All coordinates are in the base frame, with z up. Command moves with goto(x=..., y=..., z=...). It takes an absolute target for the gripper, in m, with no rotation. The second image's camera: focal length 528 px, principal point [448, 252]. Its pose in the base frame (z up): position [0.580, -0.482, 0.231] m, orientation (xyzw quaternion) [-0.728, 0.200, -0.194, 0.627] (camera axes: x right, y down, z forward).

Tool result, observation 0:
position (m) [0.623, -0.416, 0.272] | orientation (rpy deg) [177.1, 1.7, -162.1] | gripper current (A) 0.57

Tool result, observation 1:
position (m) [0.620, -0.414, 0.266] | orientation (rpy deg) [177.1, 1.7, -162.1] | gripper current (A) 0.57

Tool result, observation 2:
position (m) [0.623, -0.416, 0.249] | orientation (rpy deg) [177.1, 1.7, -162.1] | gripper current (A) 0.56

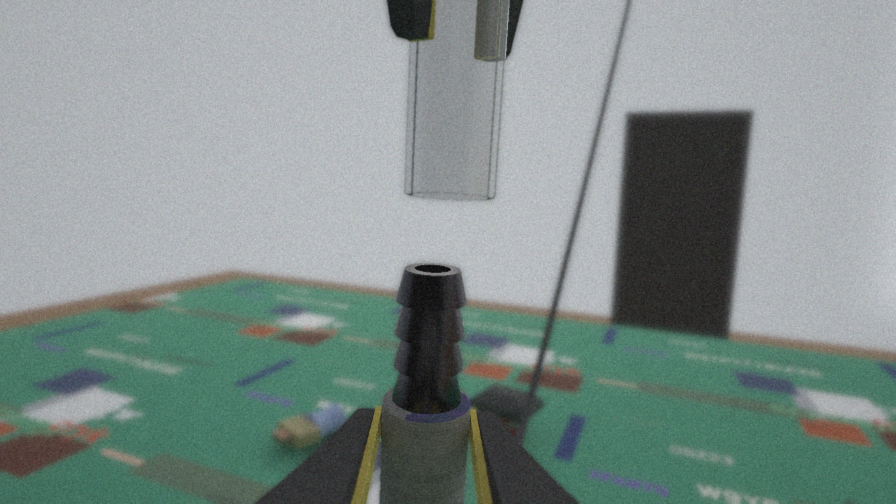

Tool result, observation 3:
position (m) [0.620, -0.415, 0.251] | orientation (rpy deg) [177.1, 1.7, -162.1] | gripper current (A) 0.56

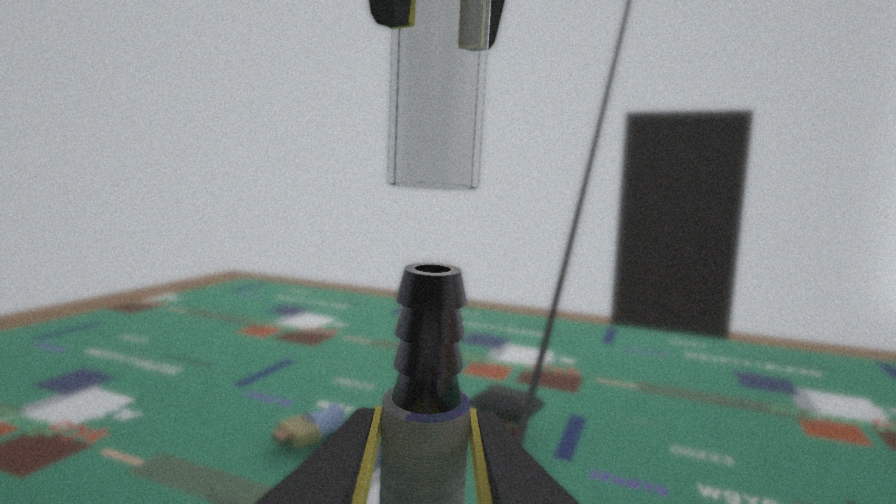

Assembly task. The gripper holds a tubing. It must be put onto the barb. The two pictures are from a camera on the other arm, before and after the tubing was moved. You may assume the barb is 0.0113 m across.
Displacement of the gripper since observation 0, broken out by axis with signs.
[-0.003, 0.001, -0.021]
